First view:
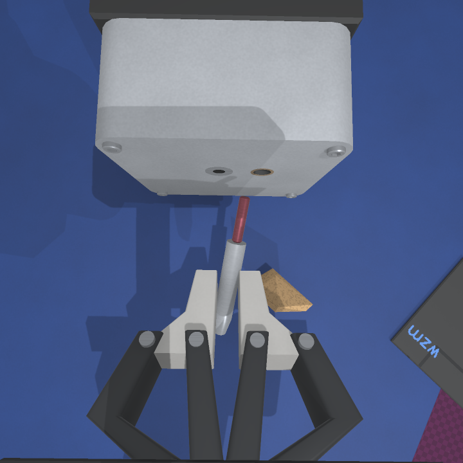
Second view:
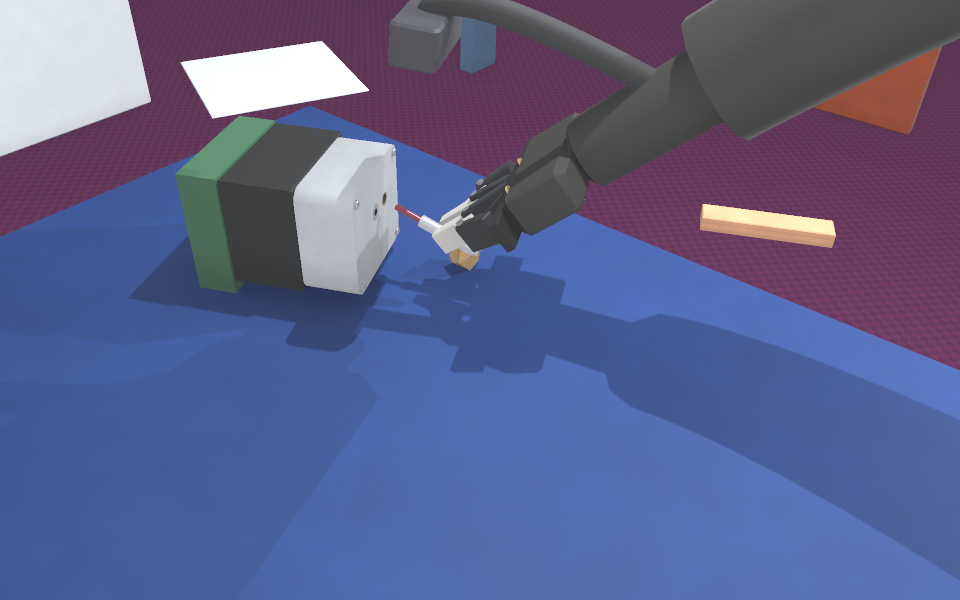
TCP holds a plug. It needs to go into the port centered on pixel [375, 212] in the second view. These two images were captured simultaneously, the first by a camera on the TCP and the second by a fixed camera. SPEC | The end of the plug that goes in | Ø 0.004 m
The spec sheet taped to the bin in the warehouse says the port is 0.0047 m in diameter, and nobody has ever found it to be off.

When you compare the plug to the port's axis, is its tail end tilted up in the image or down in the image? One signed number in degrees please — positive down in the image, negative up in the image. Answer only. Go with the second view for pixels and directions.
20
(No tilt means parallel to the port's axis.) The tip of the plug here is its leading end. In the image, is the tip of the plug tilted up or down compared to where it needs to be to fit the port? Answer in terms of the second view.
up
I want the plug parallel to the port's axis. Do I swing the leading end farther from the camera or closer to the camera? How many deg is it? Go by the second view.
2° farther
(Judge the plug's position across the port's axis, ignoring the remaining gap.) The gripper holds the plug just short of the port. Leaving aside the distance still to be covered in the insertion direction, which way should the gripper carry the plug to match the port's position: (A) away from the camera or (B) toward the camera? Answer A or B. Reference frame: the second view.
B
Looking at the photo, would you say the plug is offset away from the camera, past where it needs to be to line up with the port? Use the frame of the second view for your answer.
Yes
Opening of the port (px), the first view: (219, 171)
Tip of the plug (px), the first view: (245, 196)
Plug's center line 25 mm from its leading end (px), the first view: (233, 258)
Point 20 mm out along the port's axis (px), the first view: (217, 224)
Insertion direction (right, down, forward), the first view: [0.02, -1.00, 0.09]
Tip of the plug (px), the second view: (395, 206)
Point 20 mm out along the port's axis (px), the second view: (407, 216)
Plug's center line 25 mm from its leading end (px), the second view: (431, 226)
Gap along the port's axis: 9.4 mm
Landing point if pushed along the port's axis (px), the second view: (381, 204)
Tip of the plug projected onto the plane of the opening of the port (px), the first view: (245, 172)
